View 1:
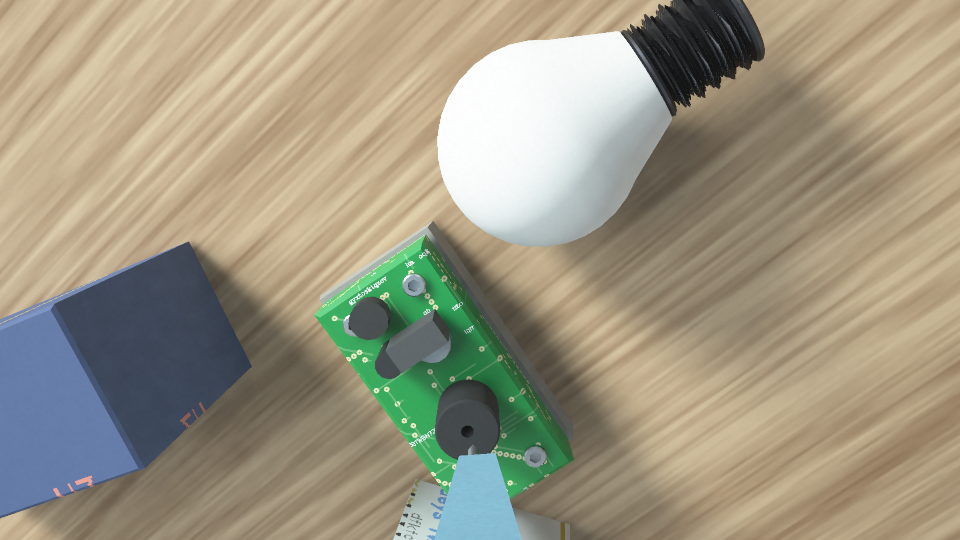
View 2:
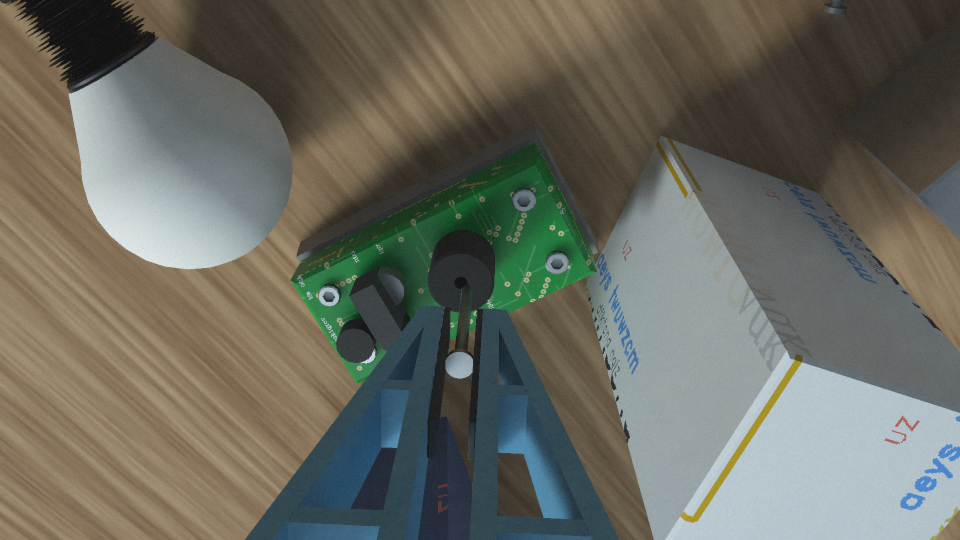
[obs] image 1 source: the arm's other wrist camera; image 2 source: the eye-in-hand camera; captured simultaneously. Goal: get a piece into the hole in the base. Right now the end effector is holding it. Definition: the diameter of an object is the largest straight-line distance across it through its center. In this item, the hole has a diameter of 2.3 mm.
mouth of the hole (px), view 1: [467, 431]
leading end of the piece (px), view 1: [473, 444]
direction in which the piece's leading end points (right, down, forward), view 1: [-0.02, -0.19, 0.98]
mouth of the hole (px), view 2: [460, 283]
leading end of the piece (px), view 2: [467, 284]
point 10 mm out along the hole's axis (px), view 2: [457, 307]
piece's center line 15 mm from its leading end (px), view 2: [464, 321]
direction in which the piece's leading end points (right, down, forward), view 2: [0.03, -0.35, 0.94]
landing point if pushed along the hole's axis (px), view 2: [468, 278]
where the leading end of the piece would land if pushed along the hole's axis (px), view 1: [473, 438]
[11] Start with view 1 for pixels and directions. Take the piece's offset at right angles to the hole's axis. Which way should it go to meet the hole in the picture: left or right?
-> Left
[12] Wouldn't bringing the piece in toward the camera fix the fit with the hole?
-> Yes
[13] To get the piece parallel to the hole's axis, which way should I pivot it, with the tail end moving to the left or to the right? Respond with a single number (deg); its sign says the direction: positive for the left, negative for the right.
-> 1
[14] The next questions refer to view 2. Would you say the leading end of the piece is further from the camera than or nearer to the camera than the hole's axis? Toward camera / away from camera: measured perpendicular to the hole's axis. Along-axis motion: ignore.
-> nearer
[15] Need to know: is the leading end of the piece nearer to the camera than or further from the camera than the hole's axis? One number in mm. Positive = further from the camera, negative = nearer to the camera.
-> -1.1
